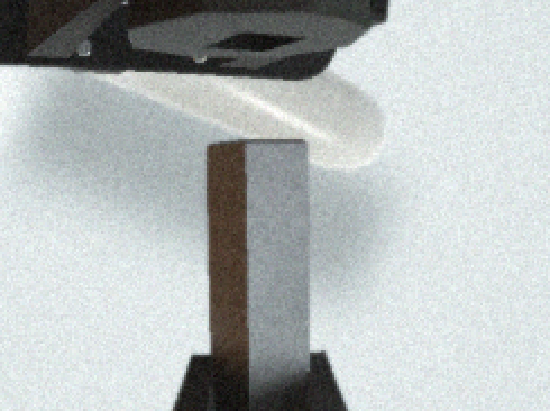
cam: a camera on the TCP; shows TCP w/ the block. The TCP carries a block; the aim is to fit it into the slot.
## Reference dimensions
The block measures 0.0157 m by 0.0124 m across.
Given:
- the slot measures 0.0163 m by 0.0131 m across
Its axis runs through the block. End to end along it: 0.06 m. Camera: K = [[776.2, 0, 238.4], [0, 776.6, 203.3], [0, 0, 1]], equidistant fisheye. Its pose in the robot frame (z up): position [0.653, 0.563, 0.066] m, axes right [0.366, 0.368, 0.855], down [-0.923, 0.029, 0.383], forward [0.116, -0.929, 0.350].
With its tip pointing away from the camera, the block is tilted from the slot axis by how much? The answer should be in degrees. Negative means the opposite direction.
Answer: 0
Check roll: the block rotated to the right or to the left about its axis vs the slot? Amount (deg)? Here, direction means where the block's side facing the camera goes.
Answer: 0°
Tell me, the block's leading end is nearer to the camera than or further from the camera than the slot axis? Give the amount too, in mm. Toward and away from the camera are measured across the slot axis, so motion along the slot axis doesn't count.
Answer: Can't tell exactly from this view: probably between 5 mm nearer and 5 mm further. A closer look or another angle would help.
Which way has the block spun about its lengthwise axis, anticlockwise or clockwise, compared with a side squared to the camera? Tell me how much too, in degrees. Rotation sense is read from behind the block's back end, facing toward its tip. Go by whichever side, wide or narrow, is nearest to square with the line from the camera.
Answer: 29° clockwise
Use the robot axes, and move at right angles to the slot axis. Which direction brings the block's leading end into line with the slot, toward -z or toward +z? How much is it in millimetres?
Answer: 0 mm
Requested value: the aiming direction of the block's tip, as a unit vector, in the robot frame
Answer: [0.91, -0.01, -0.40]
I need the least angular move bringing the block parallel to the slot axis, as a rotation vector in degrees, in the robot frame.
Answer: [0, 0, 0]
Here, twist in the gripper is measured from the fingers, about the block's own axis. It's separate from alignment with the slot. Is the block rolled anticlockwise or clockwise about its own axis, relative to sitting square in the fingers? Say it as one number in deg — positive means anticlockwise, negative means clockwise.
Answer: -29
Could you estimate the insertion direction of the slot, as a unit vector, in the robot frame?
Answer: [0.91, -0.01, -0.41]
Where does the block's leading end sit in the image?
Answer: [255, 141]
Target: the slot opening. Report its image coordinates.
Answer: [254, 42]
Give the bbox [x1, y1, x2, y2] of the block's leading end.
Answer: [210, 138, 303, 143]
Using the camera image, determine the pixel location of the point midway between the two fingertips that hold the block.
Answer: [258, 375]
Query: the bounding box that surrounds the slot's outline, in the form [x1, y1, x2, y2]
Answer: [202, 32, 308, 52]
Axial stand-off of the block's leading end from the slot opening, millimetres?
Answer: 18 mm
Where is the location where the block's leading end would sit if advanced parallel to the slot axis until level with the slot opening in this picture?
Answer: [253, 42]
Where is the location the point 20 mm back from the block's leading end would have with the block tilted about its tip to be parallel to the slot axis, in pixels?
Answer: [257, 252]
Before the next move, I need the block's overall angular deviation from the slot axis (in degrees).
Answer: 0
